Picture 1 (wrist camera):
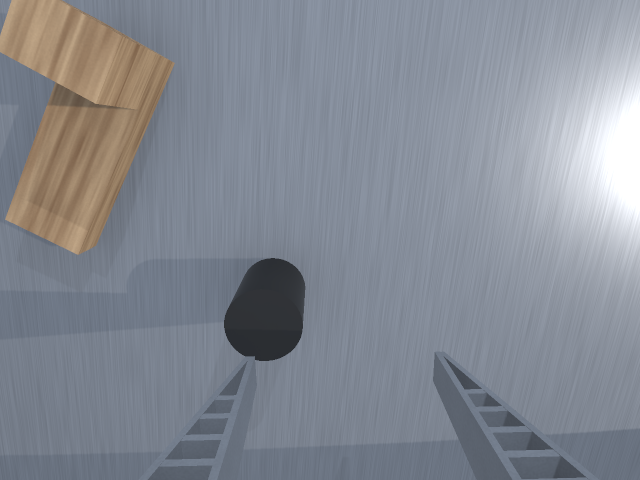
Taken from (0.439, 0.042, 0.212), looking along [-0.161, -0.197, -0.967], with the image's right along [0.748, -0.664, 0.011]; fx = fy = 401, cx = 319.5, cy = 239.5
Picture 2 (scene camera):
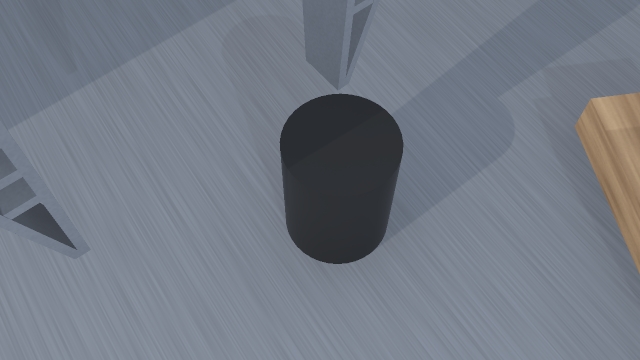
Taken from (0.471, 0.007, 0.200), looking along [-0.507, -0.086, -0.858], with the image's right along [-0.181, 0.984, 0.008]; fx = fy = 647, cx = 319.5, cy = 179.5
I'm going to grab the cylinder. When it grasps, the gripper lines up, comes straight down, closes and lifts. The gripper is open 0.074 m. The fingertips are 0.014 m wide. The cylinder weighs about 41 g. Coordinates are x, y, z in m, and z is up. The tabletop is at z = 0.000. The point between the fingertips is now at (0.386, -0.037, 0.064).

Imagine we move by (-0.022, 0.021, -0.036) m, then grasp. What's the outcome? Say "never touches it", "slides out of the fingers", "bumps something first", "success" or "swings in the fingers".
success

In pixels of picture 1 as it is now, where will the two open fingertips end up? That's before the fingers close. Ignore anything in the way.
(205, 329) and (353, 325)

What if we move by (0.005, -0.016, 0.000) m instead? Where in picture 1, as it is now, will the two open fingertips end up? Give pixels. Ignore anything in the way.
(290, 388) and (465, 384)

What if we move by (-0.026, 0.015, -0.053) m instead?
(215, 325) and (350, 322)

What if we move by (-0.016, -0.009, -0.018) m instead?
(250, 382) and (408, 378)

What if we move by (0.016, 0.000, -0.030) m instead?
(289, 315) and (443, 311)

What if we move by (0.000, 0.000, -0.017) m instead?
(261, 350) and (423, 346)

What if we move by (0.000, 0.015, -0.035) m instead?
(244, 310) and (394, 306)
